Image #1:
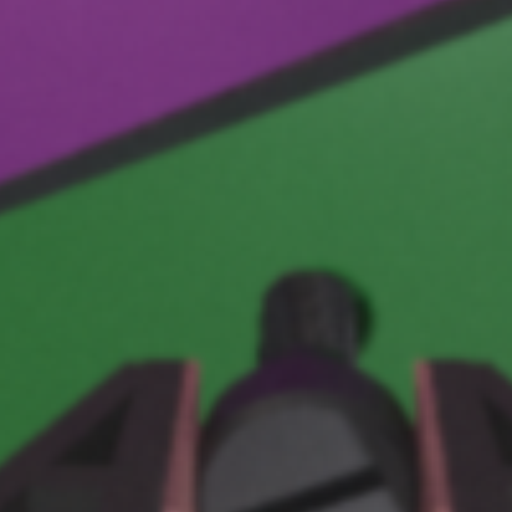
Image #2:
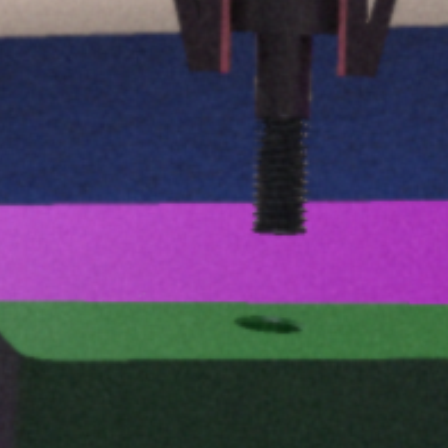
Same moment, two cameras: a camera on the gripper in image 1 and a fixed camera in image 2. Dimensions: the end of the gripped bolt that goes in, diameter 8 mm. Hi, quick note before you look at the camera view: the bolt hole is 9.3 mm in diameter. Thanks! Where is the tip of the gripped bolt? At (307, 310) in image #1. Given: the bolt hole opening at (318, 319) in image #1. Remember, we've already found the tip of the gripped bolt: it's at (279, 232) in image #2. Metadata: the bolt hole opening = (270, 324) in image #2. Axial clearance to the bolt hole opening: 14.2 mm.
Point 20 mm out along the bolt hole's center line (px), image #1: (303, 393)
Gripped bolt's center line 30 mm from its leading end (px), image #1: (307, 474)
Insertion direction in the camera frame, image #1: [0.07, -0.10, 0.99]
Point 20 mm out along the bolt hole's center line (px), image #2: (283, 185)
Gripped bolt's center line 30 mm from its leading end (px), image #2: (285, 14)
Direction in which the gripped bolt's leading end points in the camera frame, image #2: [-0.03, 1.00, 0.07]
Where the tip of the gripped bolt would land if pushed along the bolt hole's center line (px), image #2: (270, 332)
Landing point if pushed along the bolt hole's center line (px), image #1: (317, 264)
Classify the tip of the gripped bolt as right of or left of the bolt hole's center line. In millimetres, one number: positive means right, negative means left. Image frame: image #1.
-1.2
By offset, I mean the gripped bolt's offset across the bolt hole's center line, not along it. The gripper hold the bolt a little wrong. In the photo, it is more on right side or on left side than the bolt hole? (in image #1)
Left side
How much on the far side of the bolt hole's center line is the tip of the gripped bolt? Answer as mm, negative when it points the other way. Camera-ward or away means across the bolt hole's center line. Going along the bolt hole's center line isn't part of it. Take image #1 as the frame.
-5.1
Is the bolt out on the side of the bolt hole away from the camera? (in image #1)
No
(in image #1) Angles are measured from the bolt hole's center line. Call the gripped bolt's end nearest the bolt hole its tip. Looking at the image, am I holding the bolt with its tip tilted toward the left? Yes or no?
Yes
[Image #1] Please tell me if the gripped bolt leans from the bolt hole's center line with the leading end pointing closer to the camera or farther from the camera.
Closer
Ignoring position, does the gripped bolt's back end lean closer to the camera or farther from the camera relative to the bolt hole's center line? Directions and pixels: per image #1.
Farther
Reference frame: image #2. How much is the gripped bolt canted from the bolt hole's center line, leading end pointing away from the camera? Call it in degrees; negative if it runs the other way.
-5
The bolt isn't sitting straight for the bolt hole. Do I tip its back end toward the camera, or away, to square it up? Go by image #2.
Toward
